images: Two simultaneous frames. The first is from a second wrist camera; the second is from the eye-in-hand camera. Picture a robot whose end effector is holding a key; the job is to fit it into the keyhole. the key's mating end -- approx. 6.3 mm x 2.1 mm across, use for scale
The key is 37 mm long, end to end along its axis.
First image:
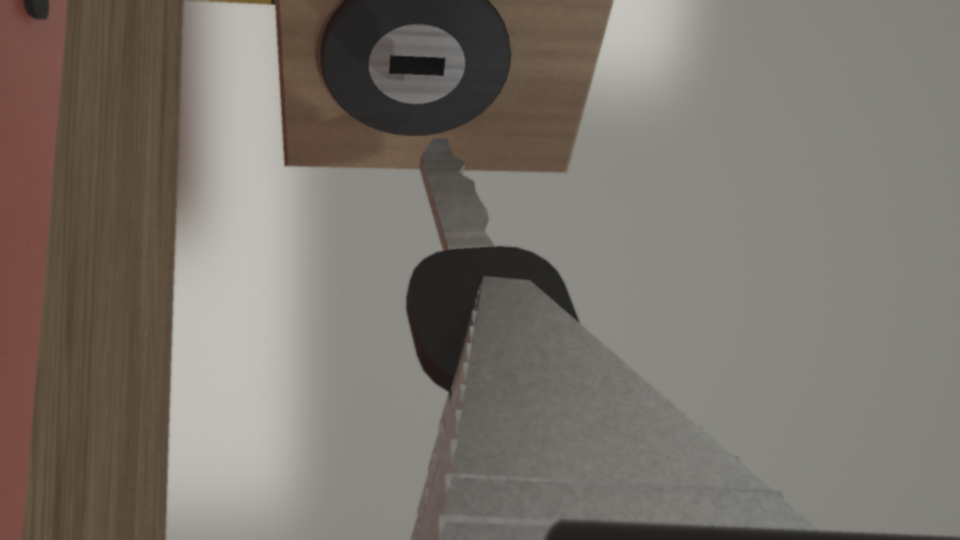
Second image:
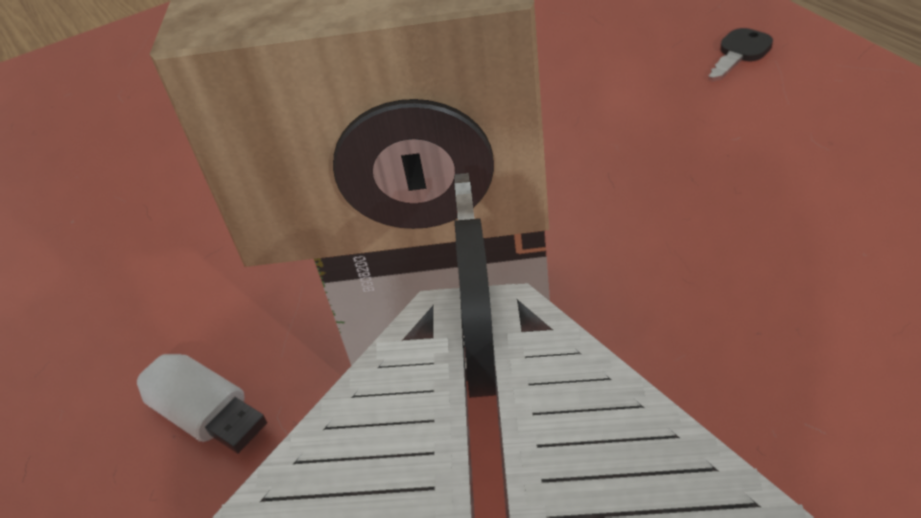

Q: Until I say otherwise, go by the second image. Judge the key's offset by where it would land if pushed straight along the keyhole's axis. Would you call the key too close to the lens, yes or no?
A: Yes
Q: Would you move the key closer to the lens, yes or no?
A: No
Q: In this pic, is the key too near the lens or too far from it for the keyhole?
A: Too near
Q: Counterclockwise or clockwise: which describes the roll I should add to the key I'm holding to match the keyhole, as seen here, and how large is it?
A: Counterclockwise, 4°.
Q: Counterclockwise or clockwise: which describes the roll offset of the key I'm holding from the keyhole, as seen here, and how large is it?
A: Clockwise, 4°.
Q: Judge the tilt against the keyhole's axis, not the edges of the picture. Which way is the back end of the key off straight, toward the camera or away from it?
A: Toward the camera, by 8°.
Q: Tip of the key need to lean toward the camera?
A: Yes
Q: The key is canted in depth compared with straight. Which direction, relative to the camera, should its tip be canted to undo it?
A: Toward the camera
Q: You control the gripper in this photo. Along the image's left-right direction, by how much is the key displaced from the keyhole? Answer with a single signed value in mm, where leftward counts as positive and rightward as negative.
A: -7.0 mm
